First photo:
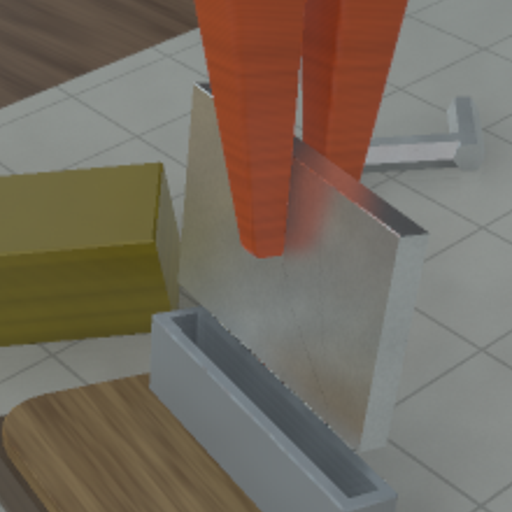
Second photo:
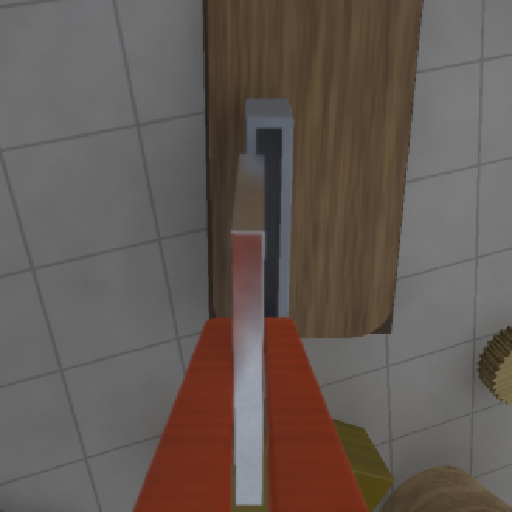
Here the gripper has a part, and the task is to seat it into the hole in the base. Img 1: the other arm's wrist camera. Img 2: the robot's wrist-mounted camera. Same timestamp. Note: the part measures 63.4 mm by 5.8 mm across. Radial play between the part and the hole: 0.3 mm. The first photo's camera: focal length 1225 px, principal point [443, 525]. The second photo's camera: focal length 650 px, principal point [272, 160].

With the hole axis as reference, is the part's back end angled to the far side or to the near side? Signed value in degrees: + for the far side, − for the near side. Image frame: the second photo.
0
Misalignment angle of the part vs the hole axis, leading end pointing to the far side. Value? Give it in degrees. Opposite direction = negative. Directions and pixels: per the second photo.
0
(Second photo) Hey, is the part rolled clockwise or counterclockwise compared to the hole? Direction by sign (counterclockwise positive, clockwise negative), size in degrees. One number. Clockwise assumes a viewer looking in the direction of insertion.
0
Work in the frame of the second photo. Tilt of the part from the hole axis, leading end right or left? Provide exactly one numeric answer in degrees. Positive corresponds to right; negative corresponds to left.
1
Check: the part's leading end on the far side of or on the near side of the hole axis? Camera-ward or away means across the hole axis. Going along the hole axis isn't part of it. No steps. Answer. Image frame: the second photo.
far side
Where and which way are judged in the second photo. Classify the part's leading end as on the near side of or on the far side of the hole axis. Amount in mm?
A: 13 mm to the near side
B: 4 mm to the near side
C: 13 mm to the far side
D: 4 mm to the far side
D
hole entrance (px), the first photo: [266, 397]
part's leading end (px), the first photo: [274, 358]
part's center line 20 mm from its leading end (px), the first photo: [287, 259]
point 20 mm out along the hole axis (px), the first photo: [276, 299]
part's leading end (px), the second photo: [252, 273]
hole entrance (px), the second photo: [267, 248]
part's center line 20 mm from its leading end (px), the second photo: [250, 321]
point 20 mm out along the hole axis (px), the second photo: [269, 291]
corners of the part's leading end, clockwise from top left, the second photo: [239, 153], [264, 153], [263, 378], [241, 378]
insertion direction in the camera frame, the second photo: [-0.03, -0.35, 0.93]
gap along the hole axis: 5 mm
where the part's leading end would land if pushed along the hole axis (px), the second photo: [252, 263]
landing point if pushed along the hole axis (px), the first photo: [271, 381]
